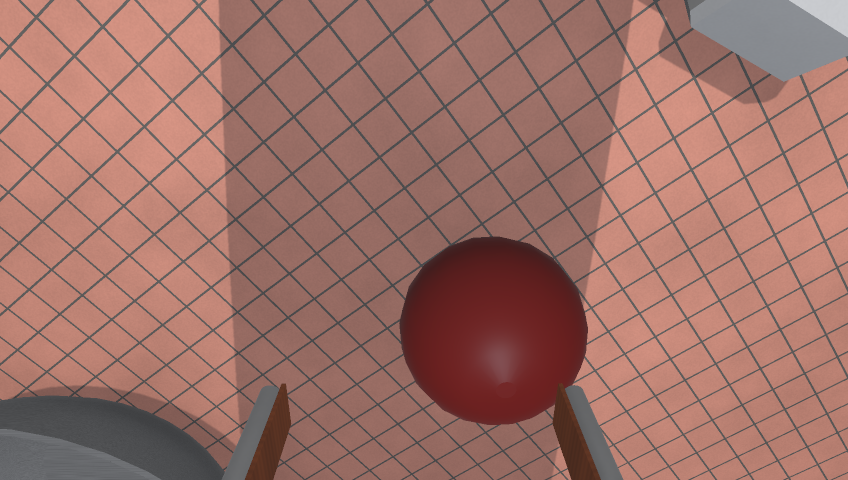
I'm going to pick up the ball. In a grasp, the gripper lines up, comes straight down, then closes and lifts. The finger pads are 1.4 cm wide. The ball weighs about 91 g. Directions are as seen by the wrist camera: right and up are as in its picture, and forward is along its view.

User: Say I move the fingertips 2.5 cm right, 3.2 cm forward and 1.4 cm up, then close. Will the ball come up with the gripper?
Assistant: Yes.

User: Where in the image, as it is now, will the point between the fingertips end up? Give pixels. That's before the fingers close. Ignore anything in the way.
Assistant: (494, 330)
